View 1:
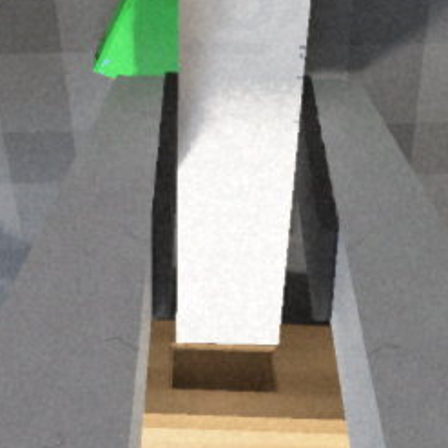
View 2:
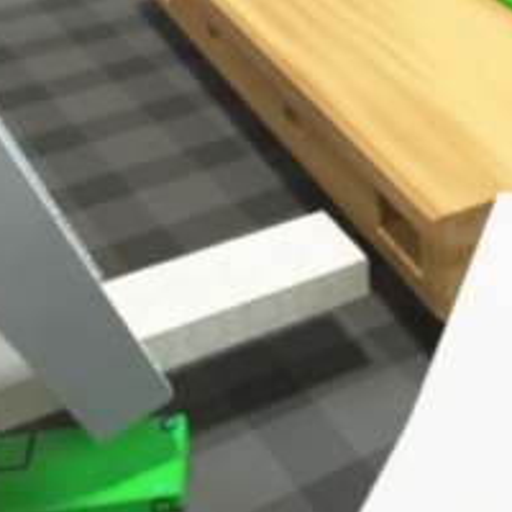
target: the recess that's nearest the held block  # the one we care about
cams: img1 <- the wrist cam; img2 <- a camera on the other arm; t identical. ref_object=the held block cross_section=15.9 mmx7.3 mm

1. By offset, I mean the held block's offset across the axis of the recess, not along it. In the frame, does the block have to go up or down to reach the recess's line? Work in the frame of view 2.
It has to go up in the frame.
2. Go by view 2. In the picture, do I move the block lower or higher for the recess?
Move it higher in the picture.
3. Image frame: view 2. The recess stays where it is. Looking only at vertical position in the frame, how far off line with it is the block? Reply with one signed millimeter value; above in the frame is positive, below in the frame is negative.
-0.8 mm
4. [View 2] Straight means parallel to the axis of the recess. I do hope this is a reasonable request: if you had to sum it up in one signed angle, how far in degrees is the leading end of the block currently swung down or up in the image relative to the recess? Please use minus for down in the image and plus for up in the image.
+2°
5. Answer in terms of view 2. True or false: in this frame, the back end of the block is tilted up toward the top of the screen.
False
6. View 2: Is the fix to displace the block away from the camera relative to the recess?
No
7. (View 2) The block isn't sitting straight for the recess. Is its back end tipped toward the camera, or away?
Toward
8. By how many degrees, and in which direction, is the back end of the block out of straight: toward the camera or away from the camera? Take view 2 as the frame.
2°, toward the camera
